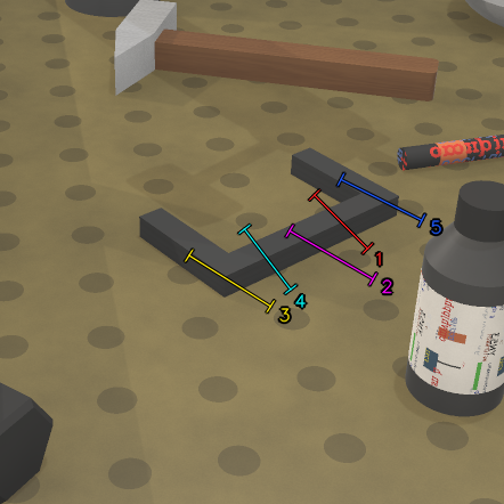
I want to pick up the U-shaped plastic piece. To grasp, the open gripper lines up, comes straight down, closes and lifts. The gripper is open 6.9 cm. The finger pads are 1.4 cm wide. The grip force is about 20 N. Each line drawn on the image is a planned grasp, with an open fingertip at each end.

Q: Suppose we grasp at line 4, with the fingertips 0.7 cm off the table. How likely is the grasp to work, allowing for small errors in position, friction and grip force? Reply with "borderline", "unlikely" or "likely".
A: likely
